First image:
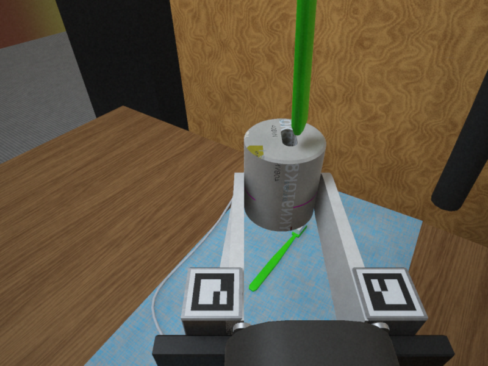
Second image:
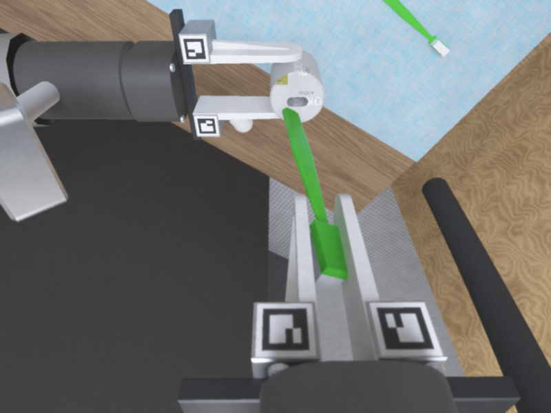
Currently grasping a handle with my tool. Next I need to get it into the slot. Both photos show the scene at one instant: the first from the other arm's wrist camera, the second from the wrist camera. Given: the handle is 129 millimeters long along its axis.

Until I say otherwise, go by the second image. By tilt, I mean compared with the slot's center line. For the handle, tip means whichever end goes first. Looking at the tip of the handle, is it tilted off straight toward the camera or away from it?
Away

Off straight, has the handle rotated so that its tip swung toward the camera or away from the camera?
Away from the camera

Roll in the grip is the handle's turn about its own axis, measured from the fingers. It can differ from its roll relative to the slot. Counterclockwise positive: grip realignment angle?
+26°

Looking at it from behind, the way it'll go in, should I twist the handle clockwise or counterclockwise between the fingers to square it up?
counterclockwise

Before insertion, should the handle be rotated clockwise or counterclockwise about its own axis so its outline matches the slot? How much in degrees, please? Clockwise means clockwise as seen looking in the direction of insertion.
26 degrees counterclockwise

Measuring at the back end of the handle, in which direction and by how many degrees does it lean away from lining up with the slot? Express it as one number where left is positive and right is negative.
-6°

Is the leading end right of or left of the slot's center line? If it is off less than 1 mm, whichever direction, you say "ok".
left

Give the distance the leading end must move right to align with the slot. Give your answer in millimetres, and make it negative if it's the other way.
+5.2

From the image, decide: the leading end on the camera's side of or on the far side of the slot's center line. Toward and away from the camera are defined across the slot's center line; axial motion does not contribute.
far side
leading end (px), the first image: (298, 131)
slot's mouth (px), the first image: (289, 137)
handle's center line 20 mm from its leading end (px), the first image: (302, 80)
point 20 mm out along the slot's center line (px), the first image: (293, 91)
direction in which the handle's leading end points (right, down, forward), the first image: [0.04, 0.82, 0.56]
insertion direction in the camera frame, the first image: [0.00, 0.77, 0.64]
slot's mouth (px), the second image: (297, 101)
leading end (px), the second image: (289, 110)
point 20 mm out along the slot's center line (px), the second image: (299, 117)
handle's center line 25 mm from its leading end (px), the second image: (295, 130)
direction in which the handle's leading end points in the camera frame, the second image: [-0.10, -0.63, 0.77]
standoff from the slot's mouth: 5.6 mm
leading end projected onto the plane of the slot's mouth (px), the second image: (289, 106)
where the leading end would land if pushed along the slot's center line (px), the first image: (297, 144)
